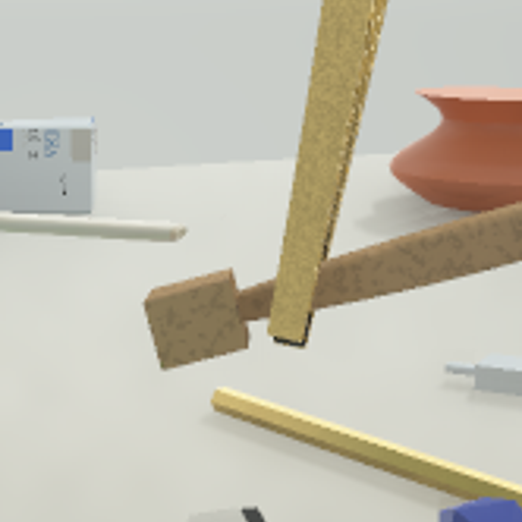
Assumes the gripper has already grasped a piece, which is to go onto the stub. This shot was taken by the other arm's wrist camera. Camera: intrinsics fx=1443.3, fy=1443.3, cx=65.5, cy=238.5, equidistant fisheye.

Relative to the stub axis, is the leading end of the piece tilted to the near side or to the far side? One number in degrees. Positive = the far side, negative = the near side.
-13
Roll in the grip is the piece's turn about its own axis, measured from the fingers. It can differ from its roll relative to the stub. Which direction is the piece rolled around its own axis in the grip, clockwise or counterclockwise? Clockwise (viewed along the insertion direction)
Counterclockwise
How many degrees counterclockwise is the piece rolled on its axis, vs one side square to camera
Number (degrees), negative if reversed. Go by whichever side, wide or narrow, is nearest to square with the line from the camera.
7
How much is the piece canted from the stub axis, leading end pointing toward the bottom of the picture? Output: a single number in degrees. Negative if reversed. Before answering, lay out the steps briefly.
Leading end at (156, 329)
30 mm back along its center line: (377, 270)
If it were straight, that would be at (380, 348)
The difference has a component of 76.7 px toward the top of the picture
At about 7.84 px/mm, that's 76.7 / 7.84 = 9.8 mm
Its tail end leans asin(9.8 / 30) = 19° that way, so its leading end points toward the bottom of the picture
Final answer: 19
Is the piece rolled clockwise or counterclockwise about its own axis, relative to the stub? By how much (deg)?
3° clockwise
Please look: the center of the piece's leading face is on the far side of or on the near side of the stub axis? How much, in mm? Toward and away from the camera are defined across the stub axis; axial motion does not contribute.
16.2 mm to the near side
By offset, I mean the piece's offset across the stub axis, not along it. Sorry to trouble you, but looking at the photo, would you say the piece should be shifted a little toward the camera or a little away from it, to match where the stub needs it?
away
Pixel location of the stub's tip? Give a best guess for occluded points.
(181, 233)
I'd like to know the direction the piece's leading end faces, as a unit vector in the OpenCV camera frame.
[-0.95, 0.26, 0.16]
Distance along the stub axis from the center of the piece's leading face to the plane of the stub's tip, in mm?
3.0 mm
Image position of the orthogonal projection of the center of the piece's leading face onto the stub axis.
(201, 234)
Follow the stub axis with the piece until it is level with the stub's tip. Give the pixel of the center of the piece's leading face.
(134, 327)
